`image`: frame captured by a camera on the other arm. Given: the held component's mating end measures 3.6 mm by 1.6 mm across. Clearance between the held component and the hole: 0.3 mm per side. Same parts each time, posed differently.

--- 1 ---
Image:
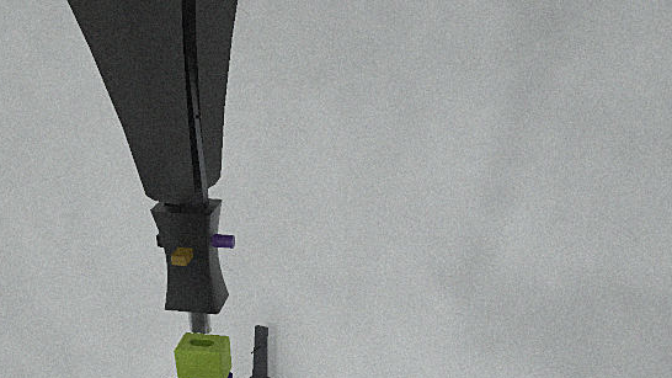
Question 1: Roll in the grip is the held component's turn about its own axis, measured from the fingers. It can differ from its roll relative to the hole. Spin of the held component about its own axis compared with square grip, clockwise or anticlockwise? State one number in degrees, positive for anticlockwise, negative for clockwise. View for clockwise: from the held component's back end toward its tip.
+13
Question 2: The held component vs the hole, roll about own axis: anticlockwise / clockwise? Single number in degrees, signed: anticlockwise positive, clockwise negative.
0
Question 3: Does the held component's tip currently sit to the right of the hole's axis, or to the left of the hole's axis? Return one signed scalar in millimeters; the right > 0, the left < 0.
0.0
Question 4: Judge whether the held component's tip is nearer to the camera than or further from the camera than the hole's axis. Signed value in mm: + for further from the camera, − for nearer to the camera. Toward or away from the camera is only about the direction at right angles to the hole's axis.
-0.1
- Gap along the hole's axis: 2.3 mm

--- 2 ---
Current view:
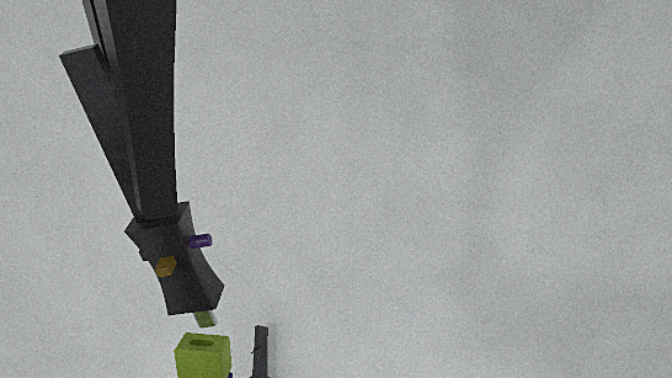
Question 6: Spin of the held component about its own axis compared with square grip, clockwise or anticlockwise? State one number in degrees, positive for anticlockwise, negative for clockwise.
-31
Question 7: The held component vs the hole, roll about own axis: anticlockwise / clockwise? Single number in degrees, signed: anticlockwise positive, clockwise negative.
+1
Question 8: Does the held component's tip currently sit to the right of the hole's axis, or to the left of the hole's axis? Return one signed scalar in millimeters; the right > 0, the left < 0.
+1.4
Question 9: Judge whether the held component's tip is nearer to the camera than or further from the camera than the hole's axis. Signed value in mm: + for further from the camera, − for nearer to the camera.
+4.6
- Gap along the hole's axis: 0.6 mm

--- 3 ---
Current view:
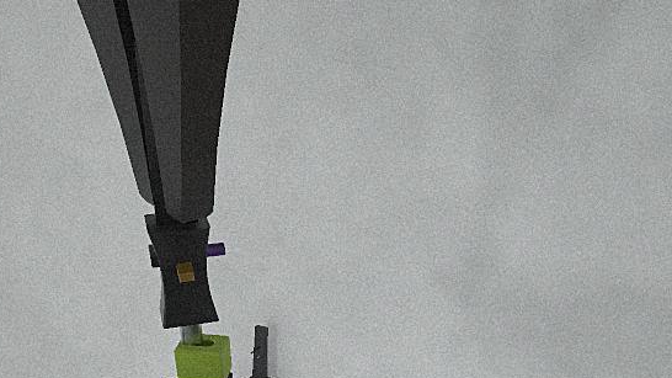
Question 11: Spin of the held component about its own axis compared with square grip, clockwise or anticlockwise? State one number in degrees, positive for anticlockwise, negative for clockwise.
-22
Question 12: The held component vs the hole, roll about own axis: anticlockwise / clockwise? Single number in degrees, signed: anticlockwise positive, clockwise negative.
+25
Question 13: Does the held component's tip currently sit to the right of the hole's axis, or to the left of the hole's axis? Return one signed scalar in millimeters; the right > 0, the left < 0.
-1.5
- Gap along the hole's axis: 0.2 mm

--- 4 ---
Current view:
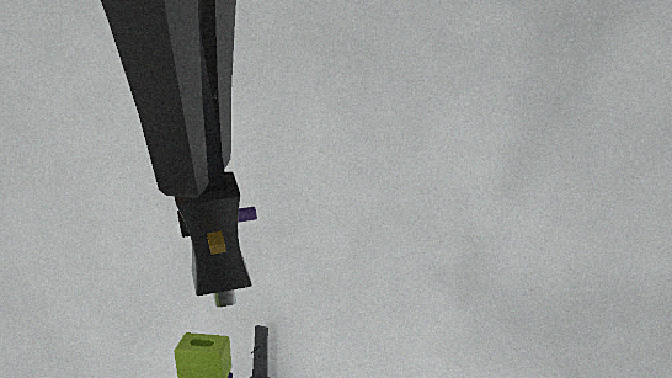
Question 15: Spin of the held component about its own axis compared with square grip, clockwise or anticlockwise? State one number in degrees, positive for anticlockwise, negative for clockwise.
+22
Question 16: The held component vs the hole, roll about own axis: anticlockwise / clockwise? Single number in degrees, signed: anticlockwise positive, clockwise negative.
+22
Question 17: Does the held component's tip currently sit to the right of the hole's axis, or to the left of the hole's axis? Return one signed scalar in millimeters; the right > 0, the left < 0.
+4.5
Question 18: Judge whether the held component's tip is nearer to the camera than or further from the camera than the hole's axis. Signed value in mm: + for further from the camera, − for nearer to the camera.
+1.5
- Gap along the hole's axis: 6.3 mm

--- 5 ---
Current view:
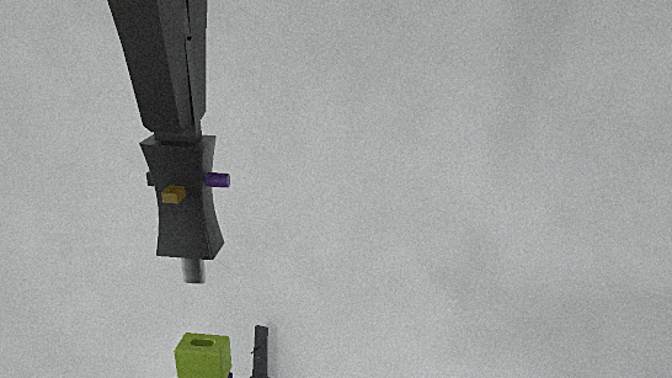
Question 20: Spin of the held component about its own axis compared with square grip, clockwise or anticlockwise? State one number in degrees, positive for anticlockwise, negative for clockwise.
0
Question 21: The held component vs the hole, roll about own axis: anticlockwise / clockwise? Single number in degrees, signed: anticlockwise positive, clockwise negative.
0
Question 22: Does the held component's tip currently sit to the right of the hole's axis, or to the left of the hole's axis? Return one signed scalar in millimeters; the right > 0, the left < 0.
0.0
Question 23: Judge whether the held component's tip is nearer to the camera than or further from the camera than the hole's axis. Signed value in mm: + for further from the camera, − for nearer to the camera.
0.0
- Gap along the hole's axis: 11.4 mm

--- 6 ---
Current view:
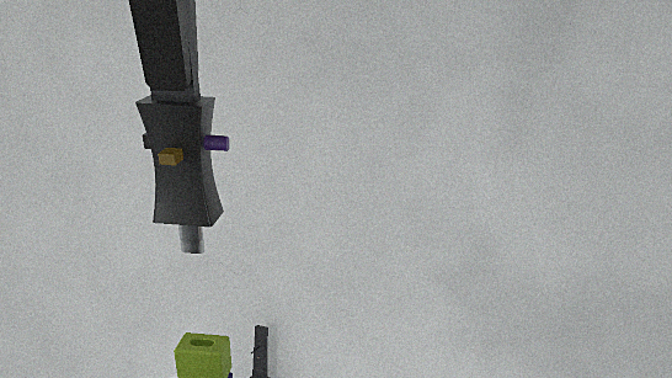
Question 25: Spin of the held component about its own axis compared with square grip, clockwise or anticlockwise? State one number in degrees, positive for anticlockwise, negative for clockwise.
-10
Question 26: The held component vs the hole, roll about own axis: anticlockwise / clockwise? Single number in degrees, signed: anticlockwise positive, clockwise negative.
0
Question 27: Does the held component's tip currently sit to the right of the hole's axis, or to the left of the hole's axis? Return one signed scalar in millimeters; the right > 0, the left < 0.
+0.2
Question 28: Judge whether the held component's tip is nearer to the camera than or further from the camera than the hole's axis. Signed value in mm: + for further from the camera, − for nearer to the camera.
+0.1
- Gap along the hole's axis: 16.4 mm
